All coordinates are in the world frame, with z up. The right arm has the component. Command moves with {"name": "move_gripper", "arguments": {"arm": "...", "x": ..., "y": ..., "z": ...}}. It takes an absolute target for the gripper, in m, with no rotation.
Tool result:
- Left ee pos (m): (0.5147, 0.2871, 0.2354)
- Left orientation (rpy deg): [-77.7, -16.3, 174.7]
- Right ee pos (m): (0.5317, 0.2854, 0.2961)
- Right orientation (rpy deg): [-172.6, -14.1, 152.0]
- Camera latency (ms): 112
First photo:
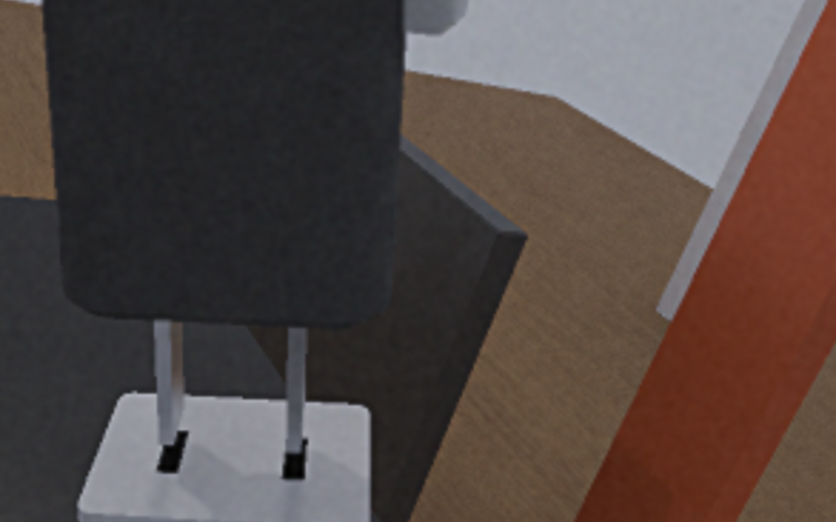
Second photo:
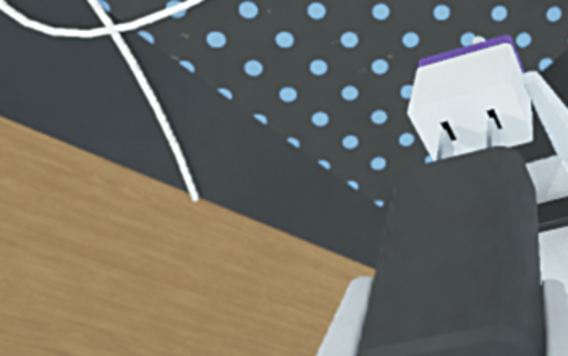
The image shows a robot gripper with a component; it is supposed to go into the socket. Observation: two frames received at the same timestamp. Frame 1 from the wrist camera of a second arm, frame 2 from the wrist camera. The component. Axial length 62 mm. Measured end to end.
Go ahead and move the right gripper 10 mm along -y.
{"name": "move_gripper", "arguments": {"arm": "right", "x": 0.5317, "y": 0.2754, "z": 0.2961}}

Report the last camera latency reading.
112 ms
